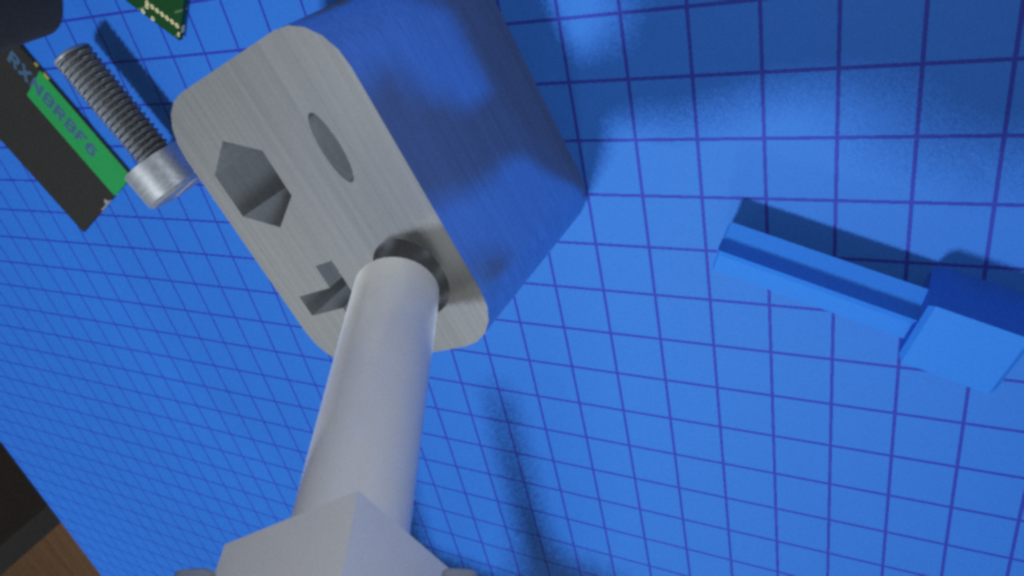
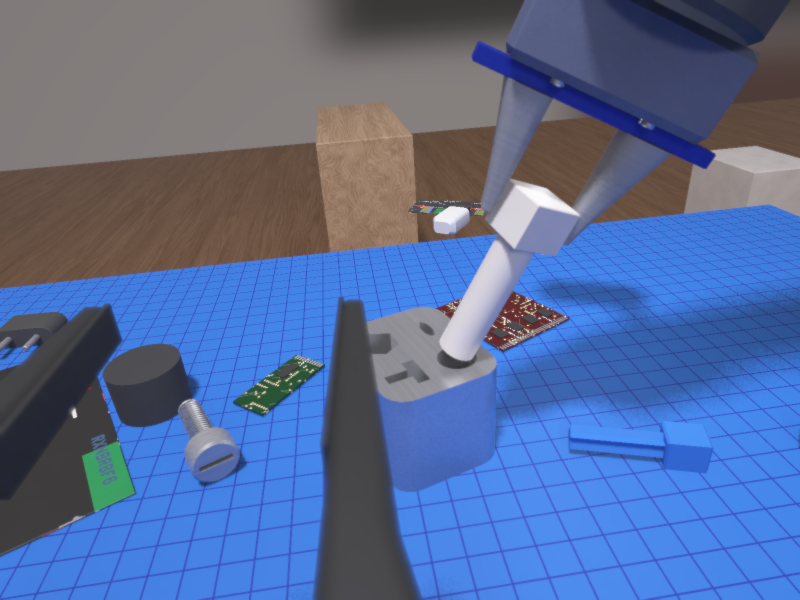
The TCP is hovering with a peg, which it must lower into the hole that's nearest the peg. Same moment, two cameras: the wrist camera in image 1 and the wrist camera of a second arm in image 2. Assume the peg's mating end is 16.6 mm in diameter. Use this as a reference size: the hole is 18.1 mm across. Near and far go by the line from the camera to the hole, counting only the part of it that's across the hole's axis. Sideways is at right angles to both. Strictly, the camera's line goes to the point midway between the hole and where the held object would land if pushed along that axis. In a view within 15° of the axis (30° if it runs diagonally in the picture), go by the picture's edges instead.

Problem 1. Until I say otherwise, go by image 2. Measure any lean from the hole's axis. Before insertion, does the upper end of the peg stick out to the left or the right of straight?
right
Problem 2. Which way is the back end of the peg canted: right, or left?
It's canted right.
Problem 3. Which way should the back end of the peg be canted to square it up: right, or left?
It should be canted left.
